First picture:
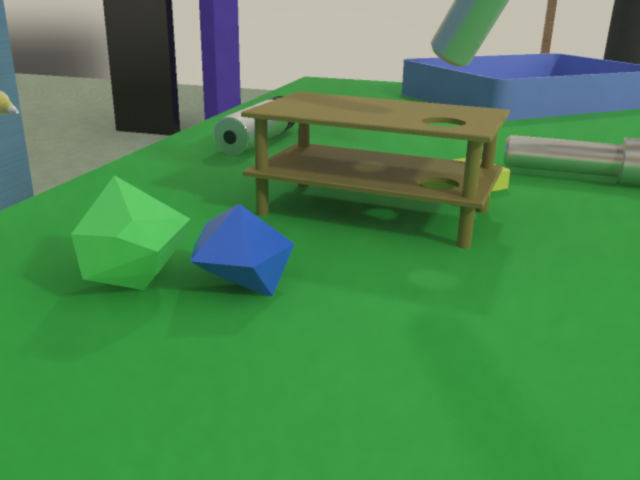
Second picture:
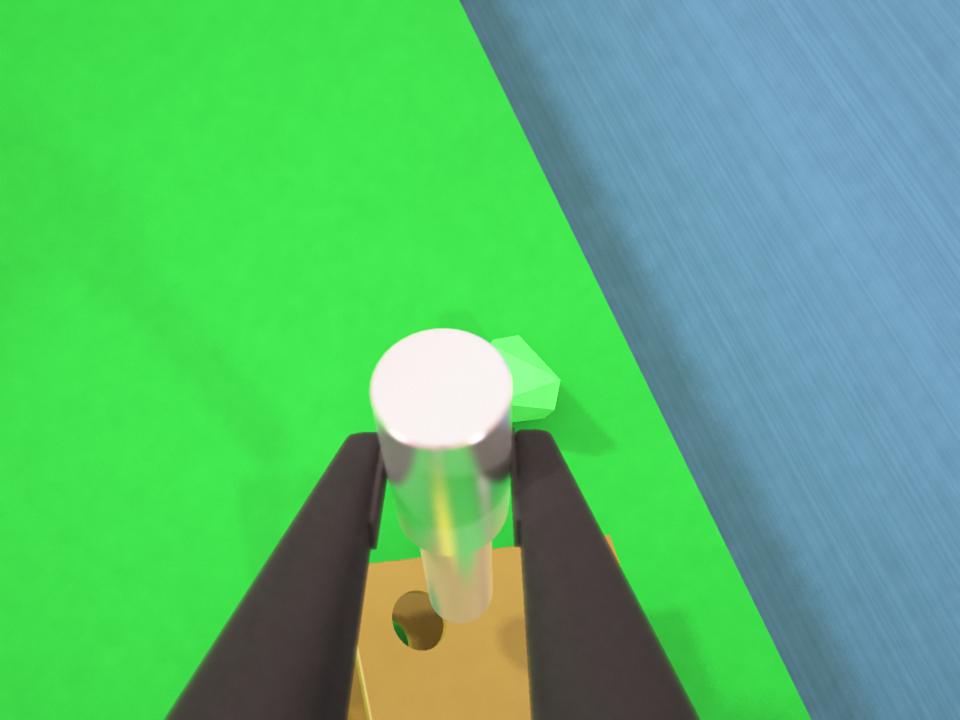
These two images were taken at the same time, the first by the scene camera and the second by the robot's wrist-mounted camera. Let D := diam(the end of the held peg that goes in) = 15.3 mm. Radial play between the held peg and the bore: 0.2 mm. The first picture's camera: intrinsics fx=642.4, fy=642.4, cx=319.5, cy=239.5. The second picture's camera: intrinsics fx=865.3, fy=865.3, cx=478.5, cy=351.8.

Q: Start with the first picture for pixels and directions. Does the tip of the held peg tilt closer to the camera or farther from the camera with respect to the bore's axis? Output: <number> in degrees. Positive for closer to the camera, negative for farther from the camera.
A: -13
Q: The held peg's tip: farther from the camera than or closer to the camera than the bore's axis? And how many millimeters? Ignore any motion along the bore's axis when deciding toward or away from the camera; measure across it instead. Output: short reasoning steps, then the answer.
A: The first picture: tip at (447, 56), bore at (443, 121)
The second picture: tip at (460, 593), bore at (419, 620)
Let g be the gap along the axis, d the offset away from the first picture's camera, and s the offset to the right in the first picture
s ≈ -0.6 mm
In the first picture it looks 21.9 mm out along the axis: 0.98 g + 0.2 d = 21.9
In the second picture it looks 0.5 mm across the axis (down is positive): 0.98 d - 0.2 s = 0.5
Solving: g = 22.3 mm, d = 0.4 mm
=> Farther, 0.4 mm
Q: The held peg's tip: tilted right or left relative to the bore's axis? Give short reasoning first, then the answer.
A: Tip at (447, 56)
10 mm back along its center line: (463, 30)
If it were straight, that would be at (450, 25)
The difference has a component of 13.2 px right
At about 3.05 px/mm, that's 13.2 / 3.05 = 4.3 mm
Its rear end leans asin(4.3 / 10) = 25° that way, so its tip points left
=> Left
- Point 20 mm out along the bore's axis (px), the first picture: (449, 63)
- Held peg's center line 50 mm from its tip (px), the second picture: (452, 507)
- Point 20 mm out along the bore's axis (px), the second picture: (453, 596)
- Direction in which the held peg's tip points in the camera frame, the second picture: [0.01, 0.57, 0.82]
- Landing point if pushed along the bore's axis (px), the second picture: (422, 620)
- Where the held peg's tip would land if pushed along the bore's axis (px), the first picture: (441, 121)
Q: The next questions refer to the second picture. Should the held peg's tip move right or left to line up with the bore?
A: Left
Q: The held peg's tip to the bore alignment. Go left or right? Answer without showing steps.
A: Left
